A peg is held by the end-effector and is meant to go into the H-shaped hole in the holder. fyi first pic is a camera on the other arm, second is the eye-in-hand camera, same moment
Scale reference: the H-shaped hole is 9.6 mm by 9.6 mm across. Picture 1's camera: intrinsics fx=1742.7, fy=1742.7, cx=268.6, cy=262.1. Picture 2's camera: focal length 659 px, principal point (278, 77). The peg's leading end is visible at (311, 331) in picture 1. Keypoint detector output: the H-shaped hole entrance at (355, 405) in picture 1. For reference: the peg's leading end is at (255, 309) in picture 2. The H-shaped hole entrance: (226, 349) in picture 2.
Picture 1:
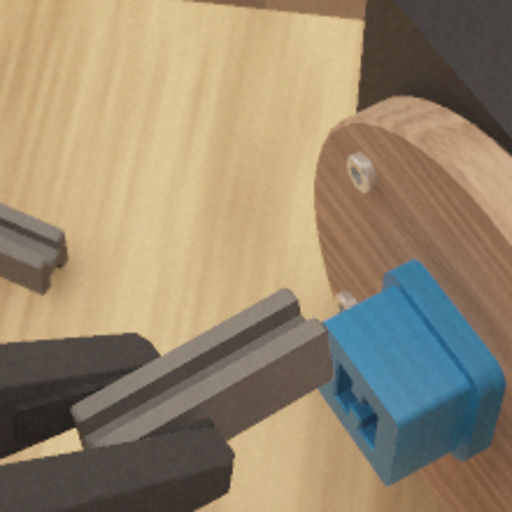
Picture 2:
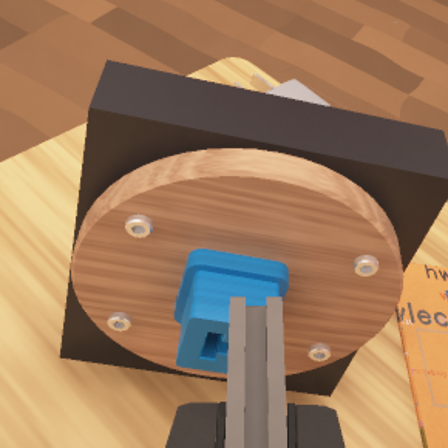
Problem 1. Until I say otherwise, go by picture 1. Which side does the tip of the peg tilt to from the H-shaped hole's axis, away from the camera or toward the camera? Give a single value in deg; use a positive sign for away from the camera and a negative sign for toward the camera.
0

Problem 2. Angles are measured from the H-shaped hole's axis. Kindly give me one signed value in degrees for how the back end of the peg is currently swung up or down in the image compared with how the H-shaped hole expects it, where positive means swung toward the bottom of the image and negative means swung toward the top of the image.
+2°

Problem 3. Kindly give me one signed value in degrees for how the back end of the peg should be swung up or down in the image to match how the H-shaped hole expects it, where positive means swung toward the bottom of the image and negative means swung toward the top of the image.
-2°

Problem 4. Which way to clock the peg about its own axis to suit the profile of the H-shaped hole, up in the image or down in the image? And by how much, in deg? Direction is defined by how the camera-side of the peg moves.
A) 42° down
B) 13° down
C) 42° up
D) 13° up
B

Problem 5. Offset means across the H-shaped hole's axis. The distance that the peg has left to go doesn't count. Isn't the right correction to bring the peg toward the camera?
No

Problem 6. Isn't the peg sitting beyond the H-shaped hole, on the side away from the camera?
No
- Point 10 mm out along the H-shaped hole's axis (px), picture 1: (292, 439)
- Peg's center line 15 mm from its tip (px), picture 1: (207, 391)
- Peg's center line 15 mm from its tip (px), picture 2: (255, 393)
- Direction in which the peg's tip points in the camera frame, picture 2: [-0.03, -0.61, 0.79]
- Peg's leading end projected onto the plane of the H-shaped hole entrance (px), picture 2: (257, 271)
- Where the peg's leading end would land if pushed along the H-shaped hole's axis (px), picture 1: (368, 302)

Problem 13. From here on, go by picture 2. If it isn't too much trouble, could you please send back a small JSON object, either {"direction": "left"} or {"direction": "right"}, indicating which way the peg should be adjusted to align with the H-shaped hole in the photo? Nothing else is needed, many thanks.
{"direction": "left"}

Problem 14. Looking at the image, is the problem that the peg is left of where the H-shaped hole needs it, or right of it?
It's right of it.
